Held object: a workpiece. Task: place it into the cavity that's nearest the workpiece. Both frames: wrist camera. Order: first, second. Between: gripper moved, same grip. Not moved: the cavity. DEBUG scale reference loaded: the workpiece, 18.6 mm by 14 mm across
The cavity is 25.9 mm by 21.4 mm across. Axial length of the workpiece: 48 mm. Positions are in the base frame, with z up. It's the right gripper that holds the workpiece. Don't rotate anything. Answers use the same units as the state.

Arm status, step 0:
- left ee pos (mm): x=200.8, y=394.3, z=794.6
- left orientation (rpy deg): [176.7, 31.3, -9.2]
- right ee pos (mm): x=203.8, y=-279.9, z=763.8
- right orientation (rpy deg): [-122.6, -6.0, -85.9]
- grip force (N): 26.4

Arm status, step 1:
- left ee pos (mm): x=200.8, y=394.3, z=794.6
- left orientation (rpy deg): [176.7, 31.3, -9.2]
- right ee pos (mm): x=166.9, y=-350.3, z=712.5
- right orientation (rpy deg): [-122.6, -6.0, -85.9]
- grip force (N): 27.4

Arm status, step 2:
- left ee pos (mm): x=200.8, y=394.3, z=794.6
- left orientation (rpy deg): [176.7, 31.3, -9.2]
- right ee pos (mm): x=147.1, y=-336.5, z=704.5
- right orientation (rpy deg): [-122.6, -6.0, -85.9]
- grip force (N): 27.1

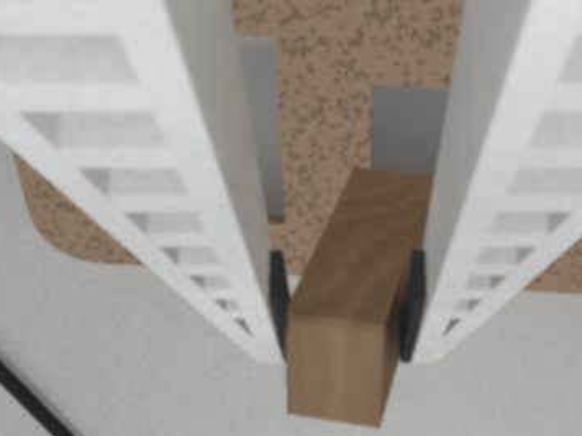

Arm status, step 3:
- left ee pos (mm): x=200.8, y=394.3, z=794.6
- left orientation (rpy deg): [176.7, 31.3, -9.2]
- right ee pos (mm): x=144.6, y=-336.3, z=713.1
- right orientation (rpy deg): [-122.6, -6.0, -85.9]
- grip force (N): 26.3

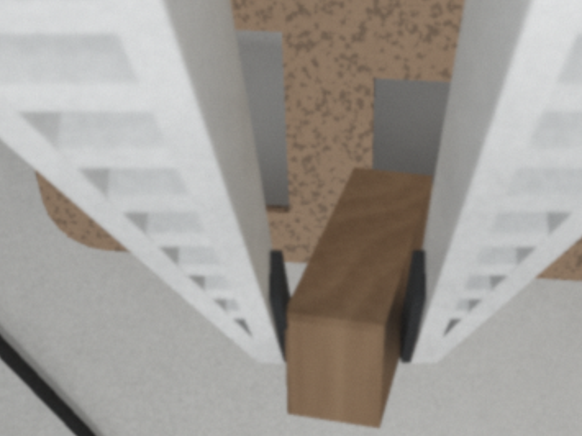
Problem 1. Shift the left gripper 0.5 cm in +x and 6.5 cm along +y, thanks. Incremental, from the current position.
x=5.0, y=65.0, z=0.0
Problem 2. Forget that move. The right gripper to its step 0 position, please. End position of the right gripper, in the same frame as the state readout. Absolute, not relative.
x=203.8, y=-279.9, z=763.8
